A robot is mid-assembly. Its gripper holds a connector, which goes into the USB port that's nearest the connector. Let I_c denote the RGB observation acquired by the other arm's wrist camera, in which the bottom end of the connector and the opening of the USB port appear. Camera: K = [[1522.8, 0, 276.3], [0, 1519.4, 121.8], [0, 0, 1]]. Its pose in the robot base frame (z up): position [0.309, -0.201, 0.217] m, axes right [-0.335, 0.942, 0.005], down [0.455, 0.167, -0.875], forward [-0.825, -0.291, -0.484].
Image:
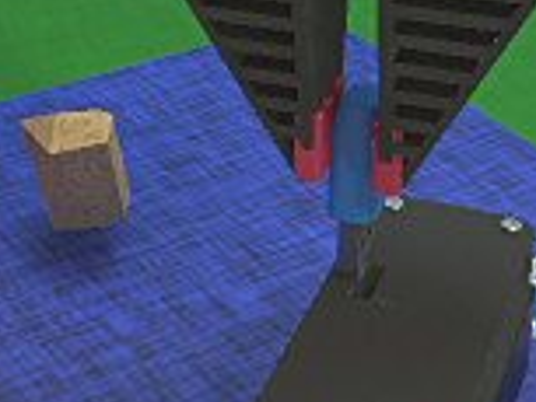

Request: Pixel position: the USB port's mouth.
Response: [367, 280]

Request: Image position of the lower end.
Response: [353, 259]

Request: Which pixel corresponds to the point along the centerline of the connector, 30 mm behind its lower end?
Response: [362, 124]

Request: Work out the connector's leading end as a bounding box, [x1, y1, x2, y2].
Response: [334, 243, 371, 275]

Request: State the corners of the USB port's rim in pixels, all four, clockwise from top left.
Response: [364, 261], [387, 266], [370, 299], [346, 294]

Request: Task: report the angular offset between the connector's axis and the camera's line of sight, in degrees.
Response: 61°

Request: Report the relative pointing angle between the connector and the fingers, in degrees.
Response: 5°

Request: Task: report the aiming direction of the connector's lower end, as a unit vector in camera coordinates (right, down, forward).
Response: [-0.04, 0.91, 0.41]

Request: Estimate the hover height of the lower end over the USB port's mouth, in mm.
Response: 2 mm

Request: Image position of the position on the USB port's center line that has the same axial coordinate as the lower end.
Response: [367, 271]

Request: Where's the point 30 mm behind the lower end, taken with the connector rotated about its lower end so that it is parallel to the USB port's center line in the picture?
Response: [358, 130]

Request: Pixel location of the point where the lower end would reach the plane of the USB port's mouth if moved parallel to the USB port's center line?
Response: [353, 268]

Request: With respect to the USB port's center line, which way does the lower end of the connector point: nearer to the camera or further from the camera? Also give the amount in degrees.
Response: nearer, 5°

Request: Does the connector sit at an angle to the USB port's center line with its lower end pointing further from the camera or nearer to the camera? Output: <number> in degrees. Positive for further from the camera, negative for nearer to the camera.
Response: -5

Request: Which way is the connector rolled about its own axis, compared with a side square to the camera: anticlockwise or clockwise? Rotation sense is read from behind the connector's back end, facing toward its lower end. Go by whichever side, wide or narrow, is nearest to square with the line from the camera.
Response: clockwise

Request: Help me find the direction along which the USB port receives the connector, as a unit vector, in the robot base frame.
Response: [0.00, 0.00, -1.00]

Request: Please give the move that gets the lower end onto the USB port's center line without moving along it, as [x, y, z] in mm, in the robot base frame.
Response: [3.1, 3.9, 0.0]

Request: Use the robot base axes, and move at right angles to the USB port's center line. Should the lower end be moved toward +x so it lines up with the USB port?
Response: yes

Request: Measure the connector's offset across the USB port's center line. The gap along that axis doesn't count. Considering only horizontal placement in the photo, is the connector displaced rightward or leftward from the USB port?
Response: It's displaced leftward.

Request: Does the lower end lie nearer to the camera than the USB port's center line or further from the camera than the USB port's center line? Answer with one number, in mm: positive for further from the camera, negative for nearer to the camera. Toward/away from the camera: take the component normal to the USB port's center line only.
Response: 4

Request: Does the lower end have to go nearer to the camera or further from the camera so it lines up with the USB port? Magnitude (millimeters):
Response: nearer, 4 mm

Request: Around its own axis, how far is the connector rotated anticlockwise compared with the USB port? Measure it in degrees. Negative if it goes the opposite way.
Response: 1

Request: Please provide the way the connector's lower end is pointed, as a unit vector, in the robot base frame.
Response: [0.09, 0.00, -1.00]
